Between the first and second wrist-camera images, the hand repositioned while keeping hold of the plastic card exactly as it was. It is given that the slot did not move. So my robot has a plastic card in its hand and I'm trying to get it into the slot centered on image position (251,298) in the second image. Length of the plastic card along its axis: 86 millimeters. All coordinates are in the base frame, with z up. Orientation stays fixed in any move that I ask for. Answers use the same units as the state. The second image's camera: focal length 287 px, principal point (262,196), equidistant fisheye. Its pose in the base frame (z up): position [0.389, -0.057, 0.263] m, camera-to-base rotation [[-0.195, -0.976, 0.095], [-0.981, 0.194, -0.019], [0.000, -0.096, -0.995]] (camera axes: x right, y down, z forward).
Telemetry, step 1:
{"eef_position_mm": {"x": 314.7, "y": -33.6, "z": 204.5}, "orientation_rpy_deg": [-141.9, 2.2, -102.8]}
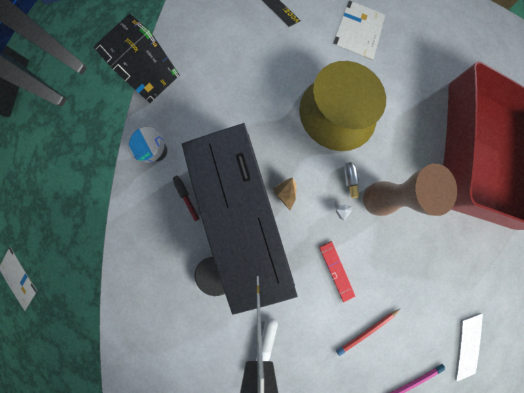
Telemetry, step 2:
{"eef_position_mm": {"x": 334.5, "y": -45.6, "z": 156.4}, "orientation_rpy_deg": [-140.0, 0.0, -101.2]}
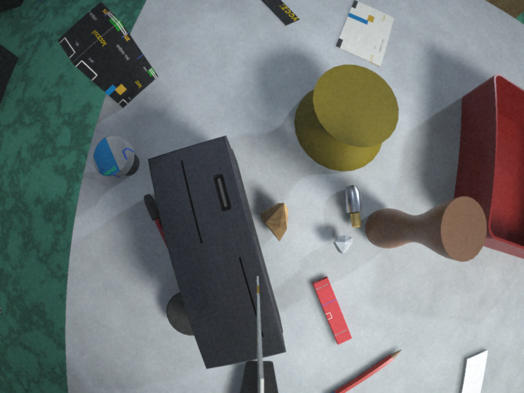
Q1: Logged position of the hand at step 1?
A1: {"x": 314.7, "y": -33.6, "z": 204.5}
